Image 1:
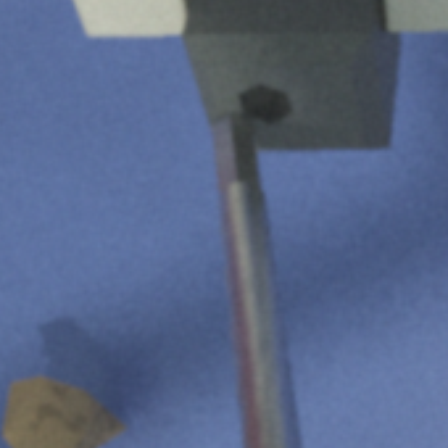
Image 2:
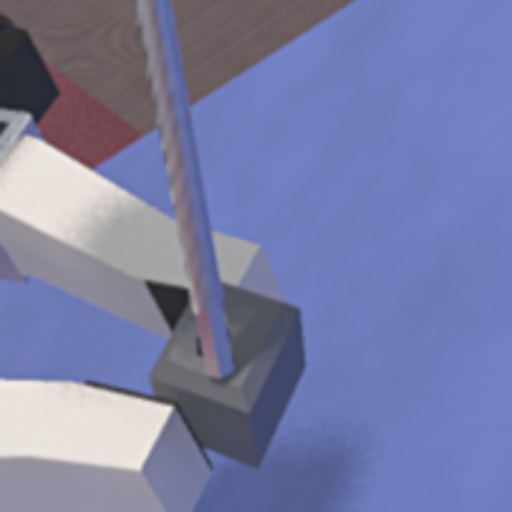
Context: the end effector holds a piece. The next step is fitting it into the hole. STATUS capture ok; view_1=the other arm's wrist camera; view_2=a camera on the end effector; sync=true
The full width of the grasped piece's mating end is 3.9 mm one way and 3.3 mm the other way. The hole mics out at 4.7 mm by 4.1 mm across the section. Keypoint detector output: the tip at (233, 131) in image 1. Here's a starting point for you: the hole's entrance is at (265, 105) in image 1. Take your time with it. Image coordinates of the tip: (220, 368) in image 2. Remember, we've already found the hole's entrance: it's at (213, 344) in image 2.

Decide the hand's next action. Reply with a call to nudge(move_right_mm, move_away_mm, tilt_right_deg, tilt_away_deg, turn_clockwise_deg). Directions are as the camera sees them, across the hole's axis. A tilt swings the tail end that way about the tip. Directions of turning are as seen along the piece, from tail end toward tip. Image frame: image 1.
nudge(2.1, -3.3, -10, 14, 0)
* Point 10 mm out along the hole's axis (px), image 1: (249, 193)
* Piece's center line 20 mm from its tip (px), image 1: (251, 280)
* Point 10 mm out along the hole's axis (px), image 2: (205, 299)
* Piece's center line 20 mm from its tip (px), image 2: (195, 236)
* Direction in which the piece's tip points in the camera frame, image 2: [0.10, 0.90, 0.42]
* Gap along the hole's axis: 0.6 mm
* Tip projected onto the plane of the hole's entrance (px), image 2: (220, 371)
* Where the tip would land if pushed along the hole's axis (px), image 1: (234, 126)

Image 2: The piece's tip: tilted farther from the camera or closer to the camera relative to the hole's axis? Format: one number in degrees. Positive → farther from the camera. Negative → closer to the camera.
-17
